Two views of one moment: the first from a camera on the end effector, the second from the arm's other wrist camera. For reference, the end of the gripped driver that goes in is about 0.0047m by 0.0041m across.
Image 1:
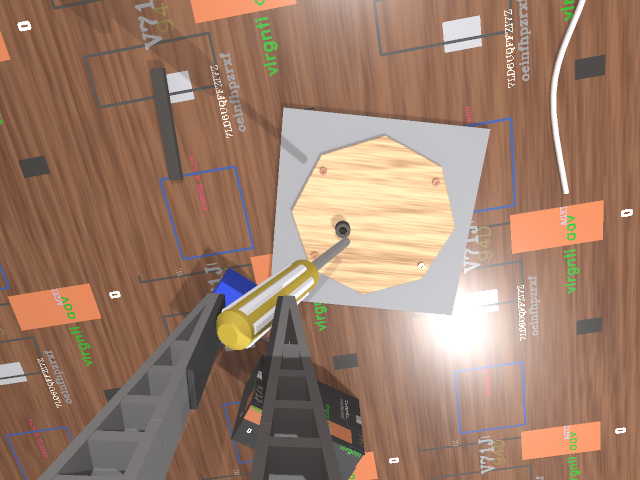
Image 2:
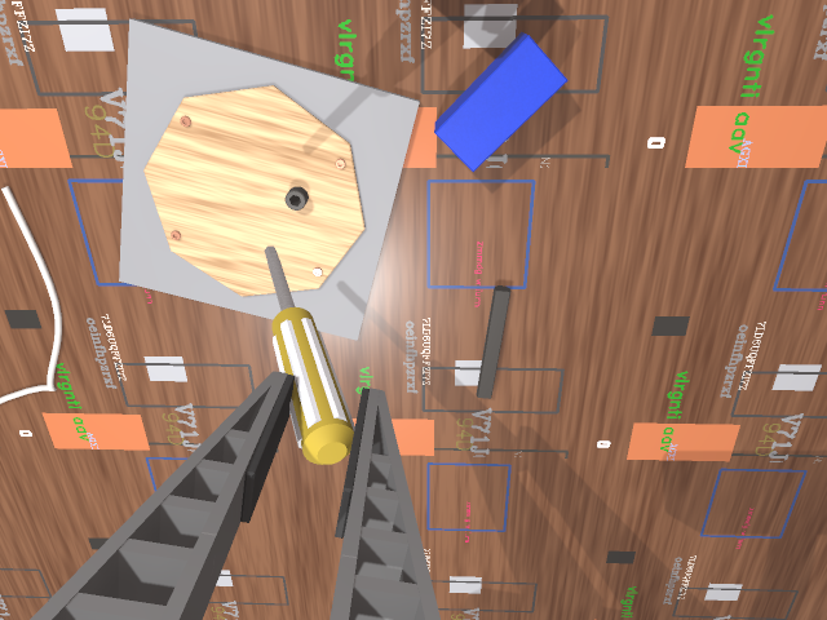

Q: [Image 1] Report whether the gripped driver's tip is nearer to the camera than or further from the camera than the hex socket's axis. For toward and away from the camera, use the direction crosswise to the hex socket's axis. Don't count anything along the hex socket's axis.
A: nearer
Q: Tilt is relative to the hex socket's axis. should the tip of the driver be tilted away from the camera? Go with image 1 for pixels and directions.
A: no
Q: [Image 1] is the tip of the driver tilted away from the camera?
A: yes
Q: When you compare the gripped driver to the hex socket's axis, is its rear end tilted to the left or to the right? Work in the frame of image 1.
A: left
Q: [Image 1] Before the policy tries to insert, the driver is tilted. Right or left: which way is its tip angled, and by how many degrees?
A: Right, 21 degrees
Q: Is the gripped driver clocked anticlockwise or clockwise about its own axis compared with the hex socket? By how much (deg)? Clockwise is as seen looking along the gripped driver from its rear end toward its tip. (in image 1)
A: Can't tell exactly from this view: probably between 16° clockwise and 14° anticlockwise. I'd look again from closer, or from another side.
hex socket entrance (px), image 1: (342, 230)
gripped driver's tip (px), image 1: (346, 241)
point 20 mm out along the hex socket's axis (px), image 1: (344, 241)
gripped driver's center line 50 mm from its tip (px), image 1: (307, 271)
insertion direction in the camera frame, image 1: [0.01, -0.31, 0.95]
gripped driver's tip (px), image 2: (270, 250)
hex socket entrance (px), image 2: (295, 200)
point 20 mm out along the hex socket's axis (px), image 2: (284, 215)
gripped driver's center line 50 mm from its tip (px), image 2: (291, 319)
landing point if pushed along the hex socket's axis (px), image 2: (293, 215)
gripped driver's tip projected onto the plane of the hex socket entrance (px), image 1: (343, 219)
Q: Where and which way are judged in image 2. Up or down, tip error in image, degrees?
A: Up 5°
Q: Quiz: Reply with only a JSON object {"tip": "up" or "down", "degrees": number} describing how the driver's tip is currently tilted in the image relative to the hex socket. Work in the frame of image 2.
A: {"tip": "up", "degrees": 5}
